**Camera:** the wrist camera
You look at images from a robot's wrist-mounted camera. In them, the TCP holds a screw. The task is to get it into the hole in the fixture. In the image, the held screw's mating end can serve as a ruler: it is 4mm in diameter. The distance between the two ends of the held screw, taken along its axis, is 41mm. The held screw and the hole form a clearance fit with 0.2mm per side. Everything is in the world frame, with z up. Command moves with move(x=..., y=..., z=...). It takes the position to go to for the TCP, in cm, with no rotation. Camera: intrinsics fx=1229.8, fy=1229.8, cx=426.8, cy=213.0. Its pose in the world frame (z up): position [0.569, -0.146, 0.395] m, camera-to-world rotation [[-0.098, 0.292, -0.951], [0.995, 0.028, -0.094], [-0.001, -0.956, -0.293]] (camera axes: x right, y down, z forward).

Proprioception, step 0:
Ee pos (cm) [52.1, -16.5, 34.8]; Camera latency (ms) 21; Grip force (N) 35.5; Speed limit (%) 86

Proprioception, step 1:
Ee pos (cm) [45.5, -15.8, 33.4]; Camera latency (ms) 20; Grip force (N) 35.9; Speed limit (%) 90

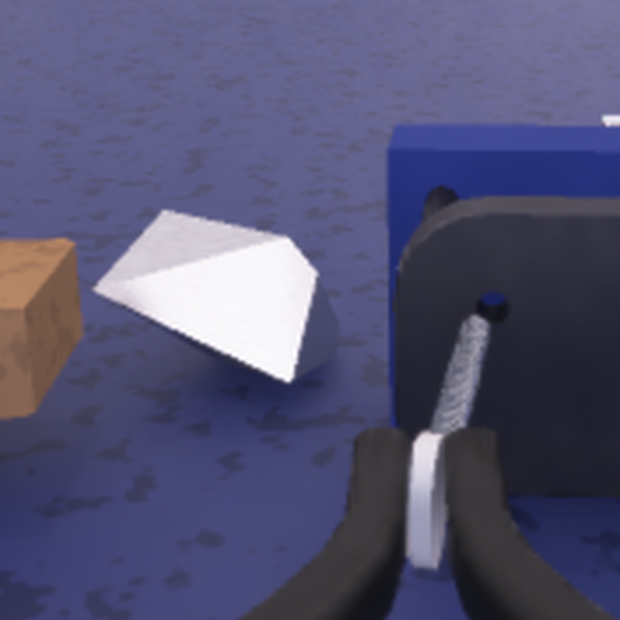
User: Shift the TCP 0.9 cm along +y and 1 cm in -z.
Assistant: move(x=45.5, y=-14.9, z=32.4)

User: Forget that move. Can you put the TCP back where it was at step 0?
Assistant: move(x=52.1, y=-16.5, z=34.8)

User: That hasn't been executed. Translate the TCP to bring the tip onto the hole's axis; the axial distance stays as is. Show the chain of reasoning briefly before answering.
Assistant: Now at [45.5, -15.8, 33.4]
Move by [0.0, 0.2, 0.2]
x: 45.5 + 0.0 = 45.5
y: -15.8 + 0.2 = -15.6
z: 33.4 + 0.2 = 33.6
=> move(x=45.5, y=-15.6, z=33.6)
